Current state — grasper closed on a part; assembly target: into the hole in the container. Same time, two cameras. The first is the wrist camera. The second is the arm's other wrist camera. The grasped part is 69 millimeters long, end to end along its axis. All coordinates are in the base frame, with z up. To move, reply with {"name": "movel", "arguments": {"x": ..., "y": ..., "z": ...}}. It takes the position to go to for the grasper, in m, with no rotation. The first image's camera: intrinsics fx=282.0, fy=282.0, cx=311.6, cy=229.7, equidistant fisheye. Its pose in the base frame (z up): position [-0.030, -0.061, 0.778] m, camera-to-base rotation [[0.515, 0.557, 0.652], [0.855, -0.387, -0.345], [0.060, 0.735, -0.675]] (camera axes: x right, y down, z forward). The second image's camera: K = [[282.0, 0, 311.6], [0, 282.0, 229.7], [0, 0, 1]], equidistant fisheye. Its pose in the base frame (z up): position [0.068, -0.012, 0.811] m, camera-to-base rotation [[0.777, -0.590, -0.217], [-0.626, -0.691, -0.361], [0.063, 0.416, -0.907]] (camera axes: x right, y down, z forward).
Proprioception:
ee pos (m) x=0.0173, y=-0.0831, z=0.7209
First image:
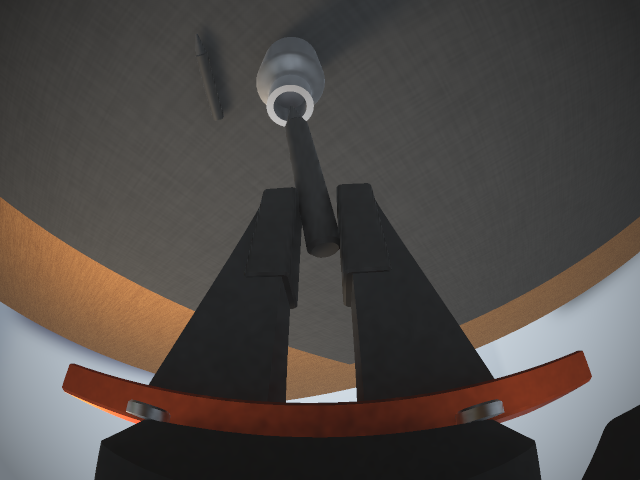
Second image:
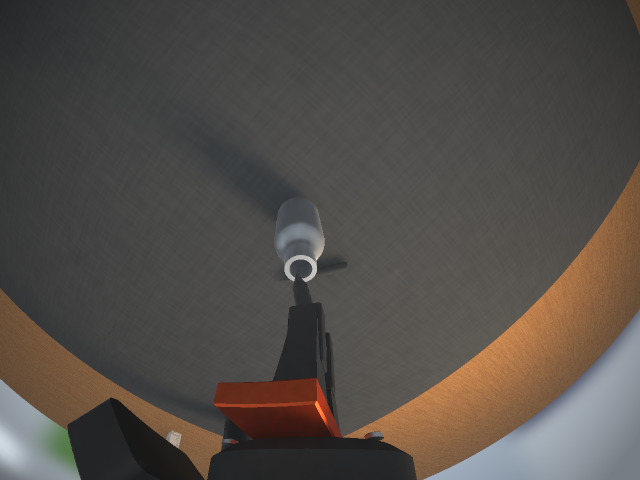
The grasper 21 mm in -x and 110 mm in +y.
{"name": "movel", "arguments": {"x": -0.0037, "y": 0.0269, "z": 0.7209}}
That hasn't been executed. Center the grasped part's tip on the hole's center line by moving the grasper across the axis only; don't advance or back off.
{"name": "movel", "arguments": {"x": 0.0189, "y": -0.0850, "z": 0.7209}}
